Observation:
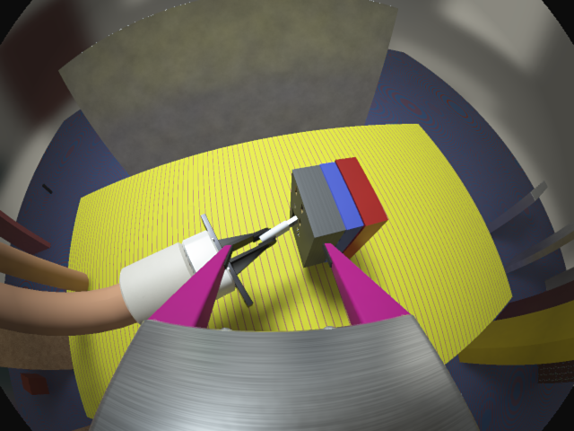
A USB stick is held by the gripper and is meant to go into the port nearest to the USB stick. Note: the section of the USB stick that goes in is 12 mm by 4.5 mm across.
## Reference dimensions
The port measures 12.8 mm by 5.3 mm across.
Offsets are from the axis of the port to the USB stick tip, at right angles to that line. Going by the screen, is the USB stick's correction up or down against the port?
The correction is down on the screen.

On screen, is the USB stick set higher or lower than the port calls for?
higher

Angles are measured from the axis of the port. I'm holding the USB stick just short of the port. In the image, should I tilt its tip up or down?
Down

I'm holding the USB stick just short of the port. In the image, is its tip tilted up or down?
Up
